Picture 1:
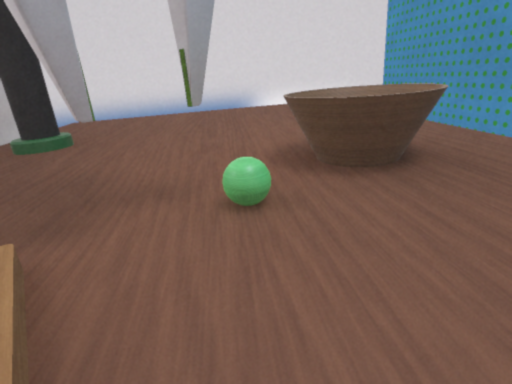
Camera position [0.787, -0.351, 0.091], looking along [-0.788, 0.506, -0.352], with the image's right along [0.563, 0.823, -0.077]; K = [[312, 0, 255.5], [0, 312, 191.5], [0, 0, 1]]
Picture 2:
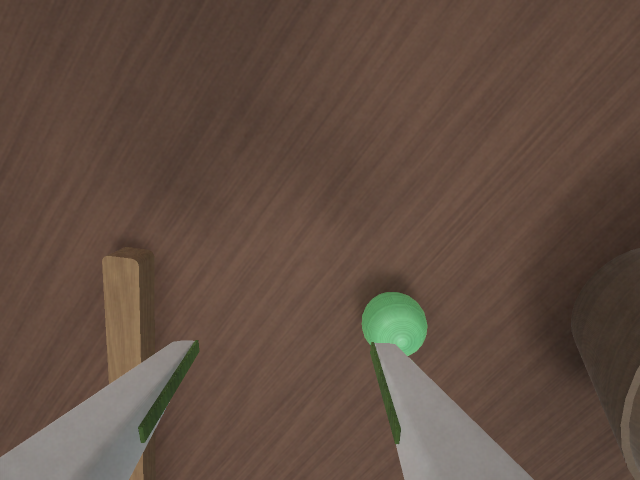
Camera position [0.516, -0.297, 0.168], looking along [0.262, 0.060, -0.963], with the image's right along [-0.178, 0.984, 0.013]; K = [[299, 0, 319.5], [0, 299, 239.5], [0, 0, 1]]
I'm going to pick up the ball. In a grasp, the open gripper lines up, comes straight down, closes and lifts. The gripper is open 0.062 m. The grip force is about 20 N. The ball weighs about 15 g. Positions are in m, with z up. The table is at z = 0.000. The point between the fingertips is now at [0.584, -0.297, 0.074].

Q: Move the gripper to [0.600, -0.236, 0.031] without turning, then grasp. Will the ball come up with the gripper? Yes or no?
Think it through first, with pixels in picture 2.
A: Open fingertips: [344, 339] and [461, 340]
Their height above the table: 0.031 m
Way in: clear.
The fingers overlap it by 0.004 m from their tips.
They meet a corner or a slope.
That's too steep for friction to hold.
Answer: No

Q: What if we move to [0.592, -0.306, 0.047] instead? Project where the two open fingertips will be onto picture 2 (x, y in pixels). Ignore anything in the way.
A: [199, 321] and [335, 323]

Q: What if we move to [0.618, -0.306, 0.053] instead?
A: [190, 378] and [325, 379]

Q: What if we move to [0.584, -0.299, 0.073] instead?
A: [195, 342] and [364, 344]
